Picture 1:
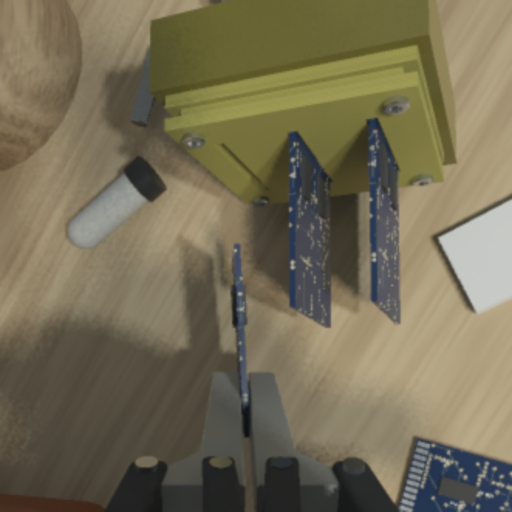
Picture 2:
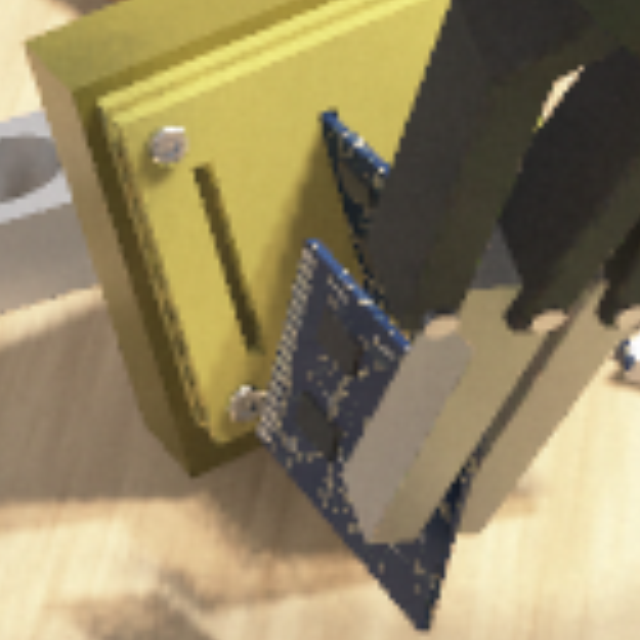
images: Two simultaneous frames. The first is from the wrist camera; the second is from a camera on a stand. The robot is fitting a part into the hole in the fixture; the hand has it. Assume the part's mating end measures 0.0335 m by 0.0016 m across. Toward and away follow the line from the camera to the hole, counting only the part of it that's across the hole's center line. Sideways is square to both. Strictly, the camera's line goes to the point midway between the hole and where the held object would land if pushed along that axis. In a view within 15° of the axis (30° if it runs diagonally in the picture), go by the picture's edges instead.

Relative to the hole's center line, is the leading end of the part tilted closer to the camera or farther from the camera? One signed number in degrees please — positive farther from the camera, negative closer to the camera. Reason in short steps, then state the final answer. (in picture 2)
Leading end at [285, 337]
50 mm back along its center line: [452, 532]
If it were straight, that would be at [440, 496]
The difference has a component of 37.0 px farther from the camera
At about 5.71 px/mm, that's 37.0 / 5.71 = 6.5 mm
Its rear end leans asin(6.5 / 50) = 7° that way, so its leading end points closer to the camera
=> -7
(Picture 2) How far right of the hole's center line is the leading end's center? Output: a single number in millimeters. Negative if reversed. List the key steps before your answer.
Leading end at [285, 337], hole at [230, 262]
Gap along the axis ≈ 24.3 mm
Pushed straight in, it lands at [216, 266]
Its miss has a component of 12.9 px left
Scale that way ≈ 6.92 px/mm
Offset = 12.9 / 6.92 = 1.9 mm
=> -1.9
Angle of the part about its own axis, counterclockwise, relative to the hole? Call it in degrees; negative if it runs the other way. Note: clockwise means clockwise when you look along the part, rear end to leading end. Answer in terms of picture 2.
-24
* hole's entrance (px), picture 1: [243, 169]
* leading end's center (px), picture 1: [235, 253]
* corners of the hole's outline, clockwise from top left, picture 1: [213, 144], [223, 143], [269, 190], [260, 191]
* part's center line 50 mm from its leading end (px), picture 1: [245, 430]
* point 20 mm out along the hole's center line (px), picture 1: [243, 237]
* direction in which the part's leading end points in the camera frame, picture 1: [-0.05, -1.00, -0.02]
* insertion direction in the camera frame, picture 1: [0.01, -1.00, 0.10]
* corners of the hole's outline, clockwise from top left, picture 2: [191, 168], [211, 160], [267, 352], [249, 360]
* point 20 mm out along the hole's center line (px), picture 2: [287, 319]
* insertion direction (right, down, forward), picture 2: [-0.58, -0.40, 0.71]
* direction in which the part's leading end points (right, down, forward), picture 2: [-0.60, -0.50, 0.62]
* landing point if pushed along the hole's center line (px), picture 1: [236, 169]
